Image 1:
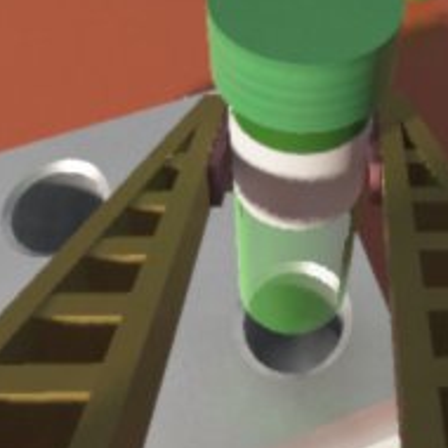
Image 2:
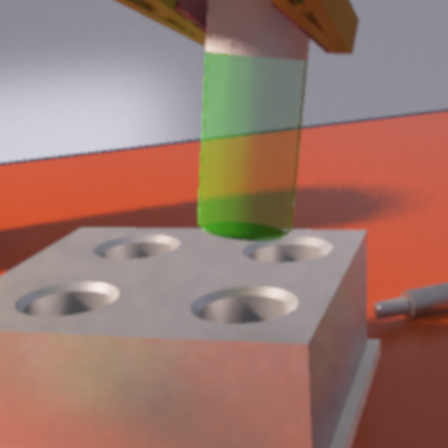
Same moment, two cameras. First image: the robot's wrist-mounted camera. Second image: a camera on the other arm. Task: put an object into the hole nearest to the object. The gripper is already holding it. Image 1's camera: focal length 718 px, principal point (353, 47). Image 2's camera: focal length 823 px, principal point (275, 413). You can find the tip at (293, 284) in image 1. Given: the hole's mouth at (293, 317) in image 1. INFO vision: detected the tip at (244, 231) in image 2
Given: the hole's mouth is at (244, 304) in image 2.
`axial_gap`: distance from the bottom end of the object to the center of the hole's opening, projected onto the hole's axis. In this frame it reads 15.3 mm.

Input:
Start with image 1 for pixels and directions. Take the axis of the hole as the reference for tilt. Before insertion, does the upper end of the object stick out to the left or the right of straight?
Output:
right
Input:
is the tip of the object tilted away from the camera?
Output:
no
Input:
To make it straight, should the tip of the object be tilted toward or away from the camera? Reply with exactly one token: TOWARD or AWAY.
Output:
AWAY
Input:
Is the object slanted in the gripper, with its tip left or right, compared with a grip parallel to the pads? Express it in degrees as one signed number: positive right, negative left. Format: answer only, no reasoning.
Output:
-5
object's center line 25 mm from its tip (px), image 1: (297, 201)
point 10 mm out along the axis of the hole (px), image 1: (289, 297)
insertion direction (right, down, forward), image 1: [0.01, 0.65, 0.76]
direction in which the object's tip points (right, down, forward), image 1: [-0.08, 0.73, 0.68]
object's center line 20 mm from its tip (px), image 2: (252, 124)
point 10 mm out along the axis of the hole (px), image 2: (240, 257)
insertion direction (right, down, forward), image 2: [0.05, 0.89, 0.46]
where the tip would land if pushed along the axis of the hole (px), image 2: (249, 304)
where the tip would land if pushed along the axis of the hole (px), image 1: (299, 316)
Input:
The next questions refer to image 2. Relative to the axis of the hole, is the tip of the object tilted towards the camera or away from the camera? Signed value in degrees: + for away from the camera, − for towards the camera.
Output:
-2
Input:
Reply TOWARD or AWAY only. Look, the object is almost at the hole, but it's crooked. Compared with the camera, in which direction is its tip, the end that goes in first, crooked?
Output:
TOWARD
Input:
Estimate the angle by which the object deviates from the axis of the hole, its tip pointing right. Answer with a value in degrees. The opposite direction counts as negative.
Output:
-8
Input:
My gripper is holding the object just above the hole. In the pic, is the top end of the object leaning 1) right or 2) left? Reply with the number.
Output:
1
